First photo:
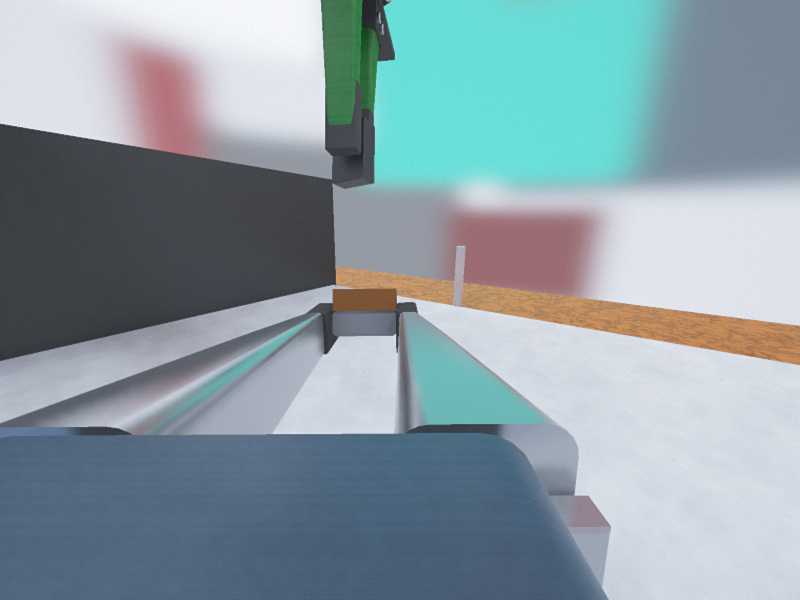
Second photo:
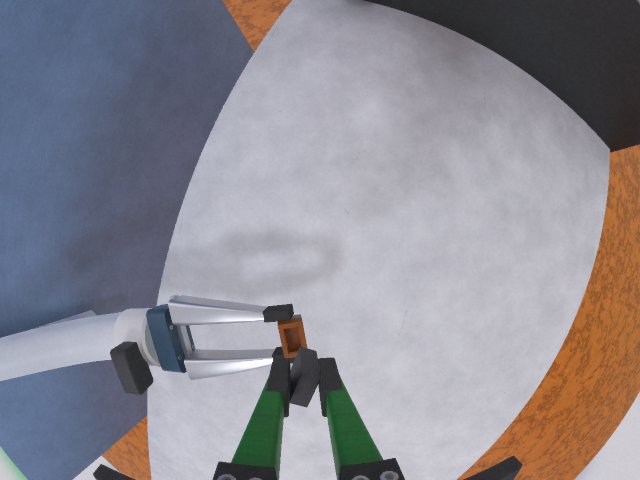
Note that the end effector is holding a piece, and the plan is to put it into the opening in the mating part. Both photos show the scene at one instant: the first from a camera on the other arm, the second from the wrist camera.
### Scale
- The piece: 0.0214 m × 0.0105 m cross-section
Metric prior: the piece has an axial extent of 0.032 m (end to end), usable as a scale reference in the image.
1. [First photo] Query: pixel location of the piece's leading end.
[353, 183]

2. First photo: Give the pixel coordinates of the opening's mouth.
[366, 289]

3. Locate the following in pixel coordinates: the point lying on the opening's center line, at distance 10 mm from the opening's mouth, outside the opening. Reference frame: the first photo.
[366, 271]

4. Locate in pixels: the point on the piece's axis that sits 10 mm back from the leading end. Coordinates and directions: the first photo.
[353, 165]

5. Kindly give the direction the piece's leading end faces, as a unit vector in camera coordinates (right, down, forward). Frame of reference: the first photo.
[-0.02, 1.00, 0.03]

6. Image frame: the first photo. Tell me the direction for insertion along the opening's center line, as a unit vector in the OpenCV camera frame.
[0.01, 1.00, -0.02]

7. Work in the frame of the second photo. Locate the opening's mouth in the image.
[293, 340]

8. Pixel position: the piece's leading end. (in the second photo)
[302, 362]

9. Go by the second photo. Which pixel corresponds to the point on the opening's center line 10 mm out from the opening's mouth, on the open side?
[293, 344]

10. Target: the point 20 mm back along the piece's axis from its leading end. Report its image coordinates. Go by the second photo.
[303, 379]

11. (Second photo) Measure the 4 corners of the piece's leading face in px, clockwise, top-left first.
[300, 346], [315, 351], [304, 377], [290, 373]

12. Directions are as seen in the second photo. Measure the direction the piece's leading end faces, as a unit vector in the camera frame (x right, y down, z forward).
[-0.09, -0.01, 1.00]

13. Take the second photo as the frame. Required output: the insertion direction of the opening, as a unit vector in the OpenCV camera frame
[-0.14, 0.02, 0.99]

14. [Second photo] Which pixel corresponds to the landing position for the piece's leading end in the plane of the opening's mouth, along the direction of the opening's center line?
[296, 331]

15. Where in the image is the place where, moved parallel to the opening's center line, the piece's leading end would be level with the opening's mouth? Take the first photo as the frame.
[353, 290]

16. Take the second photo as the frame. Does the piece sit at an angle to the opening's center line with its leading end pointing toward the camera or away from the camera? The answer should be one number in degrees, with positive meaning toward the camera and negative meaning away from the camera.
1.8

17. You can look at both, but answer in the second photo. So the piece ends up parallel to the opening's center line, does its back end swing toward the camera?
yes

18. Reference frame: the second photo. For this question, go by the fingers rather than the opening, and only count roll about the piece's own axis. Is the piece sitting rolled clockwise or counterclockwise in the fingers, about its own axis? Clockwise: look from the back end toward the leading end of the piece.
clockwise

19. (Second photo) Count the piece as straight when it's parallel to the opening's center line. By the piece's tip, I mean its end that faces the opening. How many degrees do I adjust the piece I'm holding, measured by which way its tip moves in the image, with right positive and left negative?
-3.1°

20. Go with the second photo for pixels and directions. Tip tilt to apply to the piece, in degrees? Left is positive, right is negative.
+3.1°

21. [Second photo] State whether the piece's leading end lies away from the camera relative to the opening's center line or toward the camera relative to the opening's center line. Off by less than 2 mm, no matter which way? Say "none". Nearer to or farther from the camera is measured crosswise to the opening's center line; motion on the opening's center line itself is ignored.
toward

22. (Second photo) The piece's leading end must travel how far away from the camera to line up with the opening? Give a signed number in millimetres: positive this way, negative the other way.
8

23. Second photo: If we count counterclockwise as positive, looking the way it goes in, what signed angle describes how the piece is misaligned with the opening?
-28.9°

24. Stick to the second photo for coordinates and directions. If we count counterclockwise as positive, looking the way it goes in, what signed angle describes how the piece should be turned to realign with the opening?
28.9°

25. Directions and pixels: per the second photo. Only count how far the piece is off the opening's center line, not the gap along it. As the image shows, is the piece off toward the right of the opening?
Yes

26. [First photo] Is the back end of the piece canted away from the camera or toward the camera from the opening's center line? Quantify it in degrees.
3.4° toward
